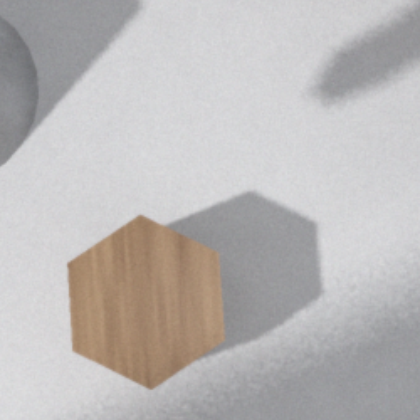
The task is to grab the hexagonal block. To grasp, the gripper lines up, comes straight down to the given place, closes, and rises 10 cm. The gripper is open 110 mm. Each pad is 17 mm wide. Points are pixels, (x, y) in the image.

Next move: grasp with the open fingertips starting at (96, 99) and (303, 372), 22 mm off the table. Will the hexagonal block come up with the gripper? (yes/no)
no
